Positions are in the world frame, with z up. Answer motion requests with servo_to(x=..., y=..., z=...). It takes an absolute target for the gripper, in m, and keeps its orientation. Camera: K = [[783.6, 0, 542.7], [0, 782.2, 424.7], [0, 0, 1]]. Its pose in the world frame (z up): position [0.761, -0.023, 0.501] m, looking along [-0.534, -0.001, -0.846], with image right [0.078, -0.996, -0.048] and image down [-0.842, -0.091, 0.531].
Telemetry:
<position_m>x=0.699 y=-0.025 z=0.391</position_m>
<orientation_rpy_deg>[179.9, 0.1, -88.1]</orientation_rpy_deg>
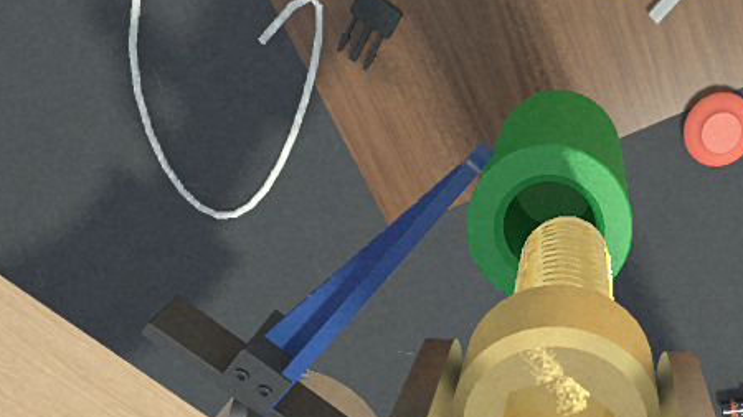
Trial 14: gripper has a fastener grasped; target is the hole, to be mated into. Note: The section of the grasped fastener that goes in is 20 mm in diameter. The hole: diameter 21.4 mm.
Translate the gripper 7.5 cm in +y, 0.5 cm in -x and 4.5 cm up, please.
servo_to(x=0.694, y=0.050, z=0.436)
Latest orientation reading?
[179.9, 0.1, -88.1]
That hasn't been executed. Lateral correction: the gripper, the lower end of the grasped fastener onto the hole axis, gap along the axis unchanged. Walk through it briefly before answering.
Now at x=0.699 y=-0.025 z=0.391
Move by x=0.004 y=0.004 z=0.000
x: 0.699 + 0.004 = 0.703
y: -0.025 + 0.004 = -0.021
z: 0.391 + 0.000 = 0.391
Final answer: servo_to(x=0.703, y=-0.021, z=0.391)
